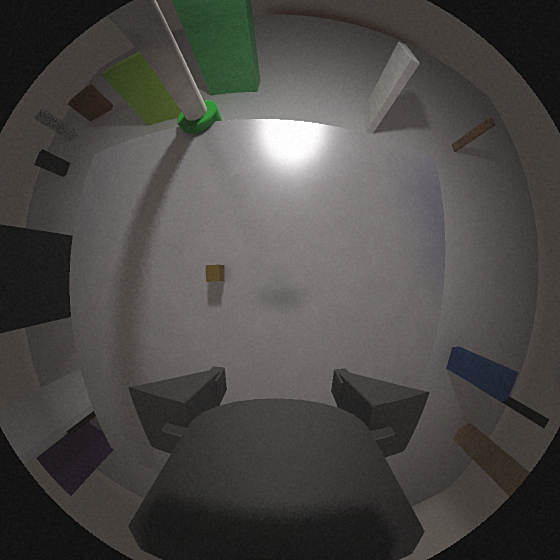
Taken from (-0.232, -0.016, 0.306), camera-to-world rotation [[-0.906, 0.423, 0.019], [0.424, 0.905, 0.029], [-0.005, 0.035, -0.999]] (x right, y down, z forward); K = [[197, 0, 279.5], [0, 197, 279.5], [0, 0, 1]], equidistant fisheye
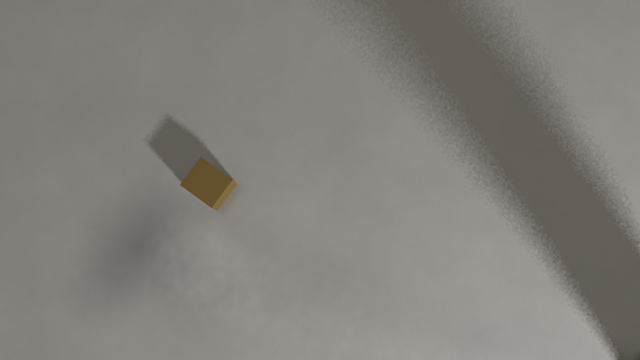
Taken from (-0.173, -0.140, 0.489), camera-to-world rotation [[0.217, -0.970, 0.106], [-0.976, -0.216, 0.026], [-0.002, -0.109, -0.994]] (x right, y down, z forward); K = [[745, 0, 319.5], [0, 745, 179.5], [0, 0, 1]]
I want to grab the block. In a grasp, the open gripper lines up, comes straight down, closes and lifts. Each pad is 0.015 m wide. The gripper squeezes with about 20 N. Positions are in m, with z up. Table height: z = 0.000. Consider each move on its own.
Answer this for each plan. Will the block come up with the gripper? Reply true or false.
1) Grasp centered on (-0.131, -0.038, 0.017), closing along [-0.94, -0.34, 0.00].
false
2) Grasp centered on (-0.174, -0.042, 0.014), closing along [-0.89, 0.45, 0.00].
false
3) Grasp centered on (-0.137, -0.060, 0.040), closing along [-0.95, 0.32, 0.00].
false
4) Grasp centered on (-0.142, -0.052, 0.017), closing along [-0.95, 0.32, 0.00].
true
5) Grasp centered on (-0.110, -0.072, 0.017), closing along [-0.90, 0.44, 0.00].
false
